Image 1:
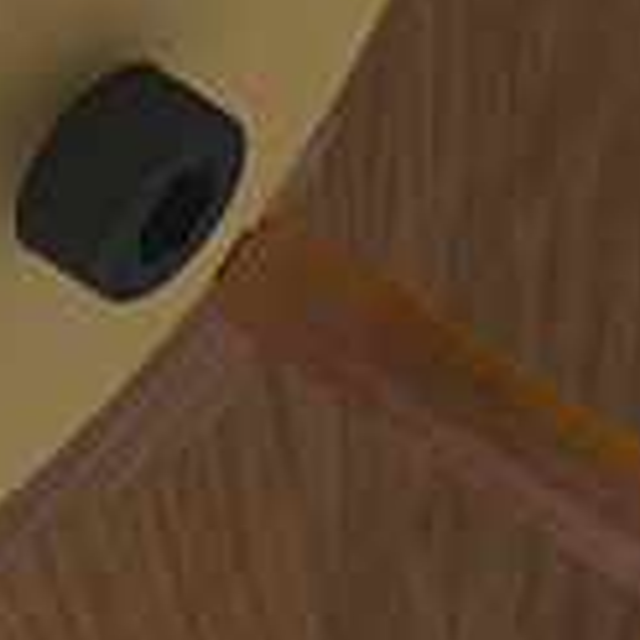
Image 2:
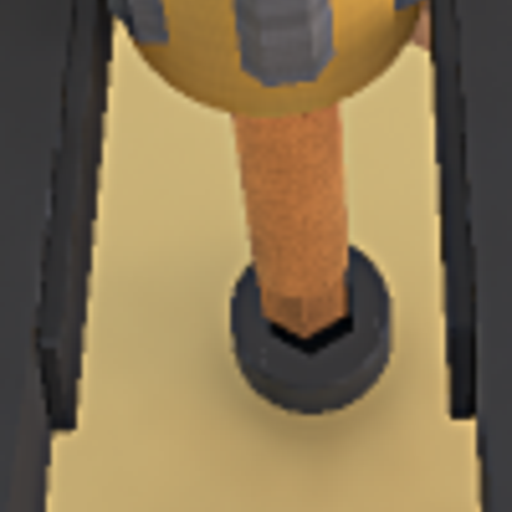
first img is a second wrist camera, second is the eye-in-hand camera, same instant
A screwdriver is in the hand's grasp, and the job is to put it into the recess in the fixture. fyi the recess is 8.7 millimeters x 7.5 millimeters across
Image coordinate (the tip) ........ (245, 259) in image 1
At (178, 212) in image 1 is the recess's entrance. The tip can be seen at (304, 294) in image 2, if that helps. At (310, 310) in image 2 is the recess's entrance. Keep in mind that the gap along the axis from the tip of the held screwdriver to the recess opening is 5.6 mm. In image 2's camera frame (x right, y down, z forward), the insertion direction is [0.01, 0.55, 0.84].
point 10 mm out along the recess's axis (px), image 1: (306, 296)
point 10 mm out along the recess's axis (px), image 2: (306, 268)
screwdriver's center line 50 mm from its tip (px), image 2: (278, 37)
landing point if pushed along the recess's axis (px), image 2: (307, 317)
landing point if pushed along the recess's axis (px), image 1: (173, 212)
